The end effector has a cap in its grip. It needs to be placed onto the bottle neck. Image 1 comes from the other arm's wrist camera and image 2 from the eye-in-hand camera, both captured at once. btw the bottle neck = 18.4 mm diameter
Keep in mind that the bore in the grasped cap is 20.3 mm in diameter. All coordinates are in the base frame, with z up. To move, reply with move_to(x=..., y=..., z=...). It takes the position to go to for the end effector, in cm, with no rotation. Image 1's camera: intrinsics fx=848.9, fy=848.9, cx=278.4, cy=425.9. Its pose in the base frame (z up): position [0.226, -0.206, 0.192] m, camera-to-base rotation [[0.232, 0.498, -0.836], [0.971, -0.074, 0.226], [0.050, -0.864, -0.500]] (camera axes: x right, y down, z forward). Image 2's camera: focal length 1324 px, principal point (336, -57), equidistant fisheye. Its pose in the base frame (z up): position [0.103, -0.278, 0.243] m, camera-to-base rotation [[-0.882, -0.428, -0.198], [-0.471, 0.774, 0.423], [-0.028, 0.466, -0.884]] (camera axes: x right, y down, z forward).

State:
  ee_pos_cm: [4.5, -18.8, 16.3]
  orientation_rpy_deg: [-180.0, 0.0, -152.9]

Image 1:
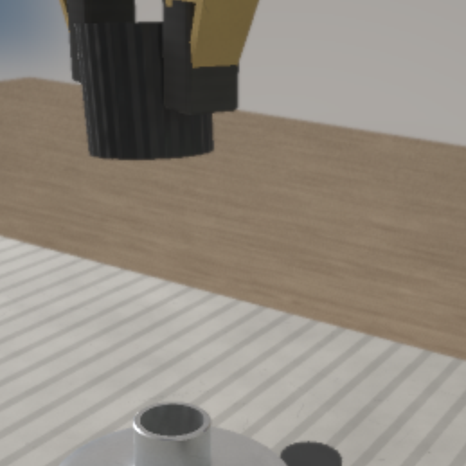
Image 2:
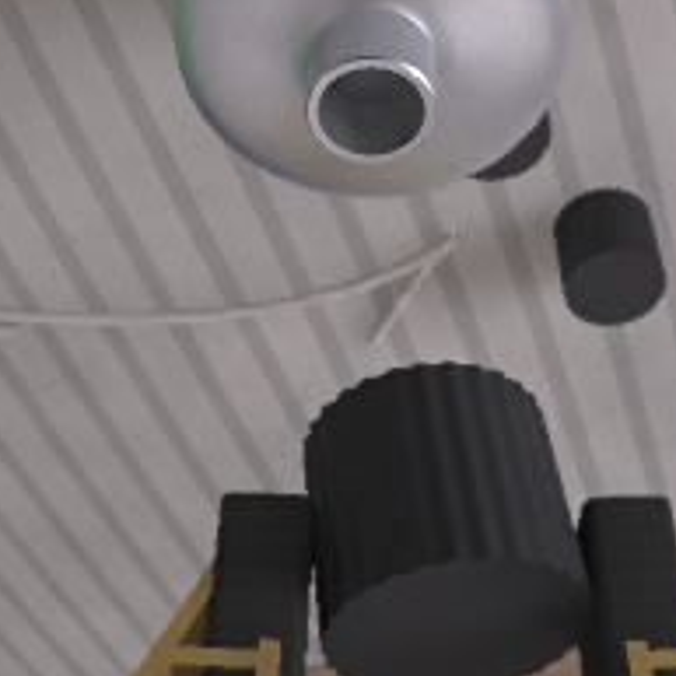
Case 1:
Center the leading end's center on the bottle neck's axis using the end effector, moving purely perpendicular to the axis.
move_to(x=5.0, y=-18.5, z=16.3)
